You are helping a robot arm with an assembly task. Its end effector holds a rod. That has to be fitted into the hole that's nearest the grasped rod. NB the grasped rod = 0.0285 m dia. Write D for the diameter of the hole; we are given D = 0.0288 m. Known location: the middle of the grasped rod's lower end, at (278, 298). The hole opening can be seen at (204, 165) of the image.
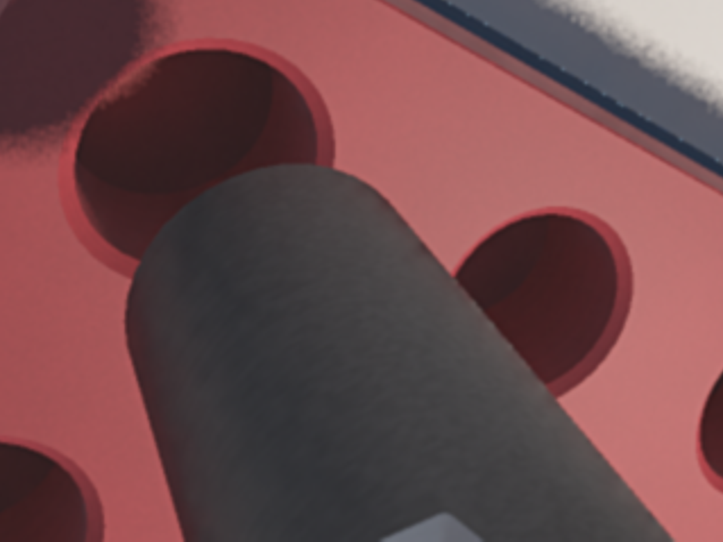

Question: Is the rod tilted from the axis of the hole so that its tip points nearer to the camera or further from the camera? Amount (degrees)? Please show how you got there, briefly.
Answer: Tip at (278, 298)
30 mm back along its center line: (371, 469)
If it were straight, that would be at (367, 465)
The difference has a component of 5.1 px further from the camera
At about 10.16 px/mm, that's 5.1 / 10.16 = 0.5 mm
Its tail end leans asin(0.5 / 30) = 1° that way, so its tip points nearer to the camera
Answer: 1° nearer
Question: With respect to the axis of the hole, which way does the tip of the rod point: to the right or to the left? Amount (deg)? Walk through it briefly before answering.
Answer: Tip at (278, 298)
30 mm back along its center line: (371, 469)
If it were straight, that would be at (367, 465)
The difference has a component of 2.4 px to the right
At about 13.61 px/mm, that's 2.4 / 13.61 = 0.2 mm
Its tail end leans asin(0.2 / 30) = 0° that way
Answer: 0°
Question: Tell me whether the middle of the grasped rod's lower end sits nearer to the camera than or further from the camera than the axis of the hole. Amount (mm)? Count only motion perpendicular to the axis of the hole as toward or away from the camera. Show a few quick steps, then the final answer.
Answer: Tip at (278, 298), hole at (204, 165)
Gap along the axis ≈ 33.8 mm
Pushed straight in, it lands at (214, 177)
Its miss has a component of 15.4 px further from the camera
Scale that way ≈ 7.44 px/mm
Offset = 15.4 / 7.44 = 2.1 mm
Answer: 2.1 mm further
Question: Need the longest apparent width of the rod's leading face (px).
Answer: 305
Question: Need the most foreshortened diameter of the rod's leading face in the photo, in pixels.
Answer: 244
